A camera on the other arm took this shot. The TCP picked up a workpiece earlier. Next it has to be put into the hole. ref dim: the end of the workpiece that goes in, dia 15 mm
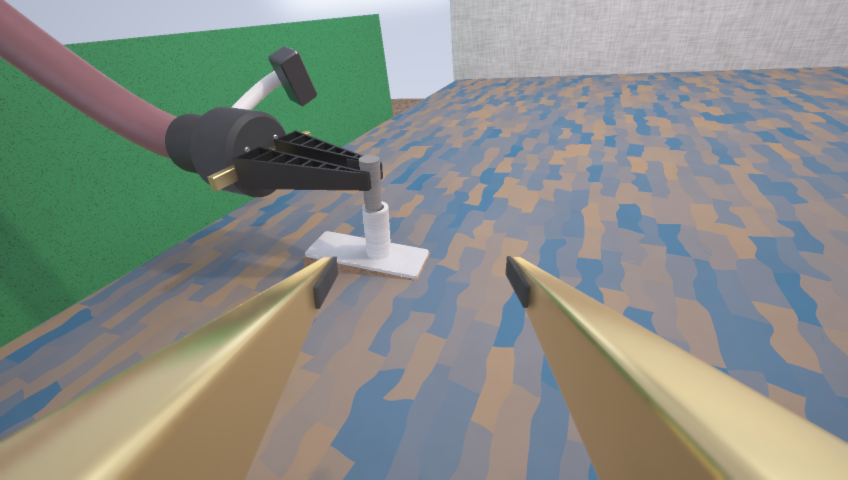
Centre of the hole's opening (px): (375, 207)
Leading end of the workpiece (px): (373, 206)
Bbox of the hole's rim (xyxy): [366, 202, 384, 211]
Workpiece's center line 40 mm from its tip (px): (369, 161)
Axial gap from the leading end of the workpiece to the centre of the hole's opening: 2.4 mm
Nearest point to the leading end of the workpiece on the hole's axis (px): (374, 204)
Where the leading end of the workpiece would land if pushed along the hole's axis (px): (373, 209)
